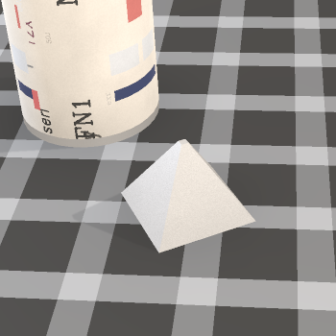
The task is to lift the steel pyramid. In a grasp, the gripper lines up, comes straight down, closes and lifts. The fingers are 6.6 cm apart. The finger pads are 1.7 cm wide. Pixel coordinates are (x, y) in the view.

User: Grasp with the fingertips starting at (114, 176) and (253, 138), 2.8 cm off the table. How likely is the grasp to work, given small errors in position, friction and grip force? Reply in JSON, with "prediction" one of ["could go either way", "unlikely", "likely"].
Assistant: {"prediction": "could go either way"}
